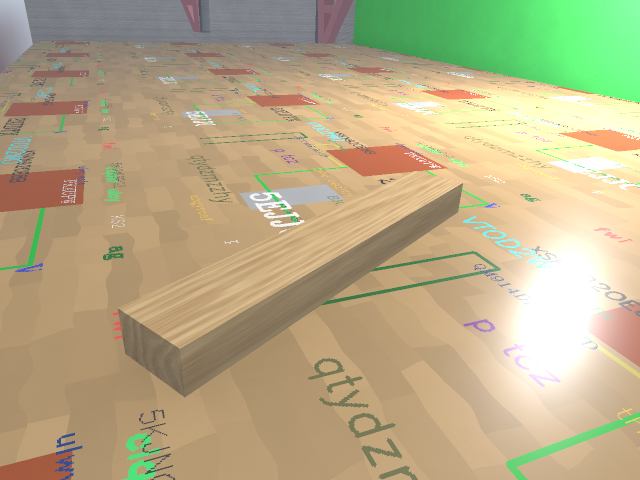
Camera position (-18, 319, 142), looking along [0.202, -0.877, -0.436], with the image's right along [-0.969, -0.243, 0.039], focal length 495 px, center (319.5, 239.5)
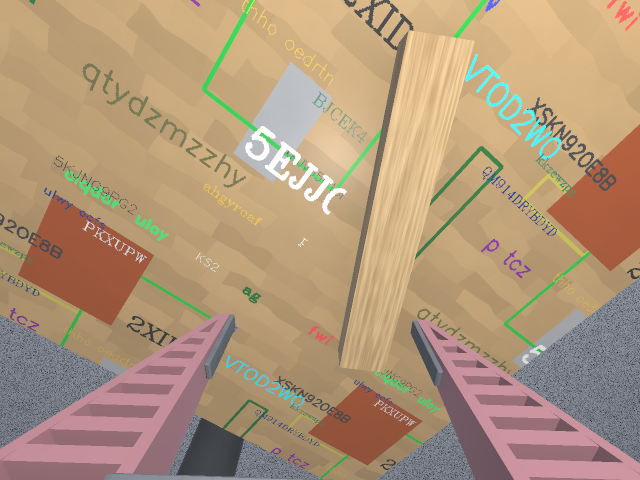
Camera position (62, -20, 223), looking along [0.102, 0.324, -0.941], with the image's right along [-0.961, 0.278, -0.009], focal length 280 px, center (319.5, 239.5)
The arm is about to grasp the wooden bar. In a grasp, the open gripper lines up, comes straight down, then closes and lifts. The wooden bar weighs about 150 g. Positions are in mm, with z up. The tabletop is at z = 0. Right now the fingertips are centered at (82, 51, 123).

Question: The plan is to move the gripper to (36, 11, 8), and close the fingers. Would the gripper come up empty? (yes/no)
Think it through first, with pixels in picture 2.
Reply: Open fingertips: (317, 169) and (417, 172)
Their height above the table: 8 mm
Way in: a finger hits the wooden bar at (427, 170).
Answer: yes

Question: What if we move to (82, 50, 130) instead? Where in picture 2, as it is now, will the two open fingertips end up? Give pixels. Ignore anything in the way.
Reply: (229, 328) and (415, 334)

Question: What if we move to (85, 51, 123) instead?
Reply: (228, 322) and (403, 328)
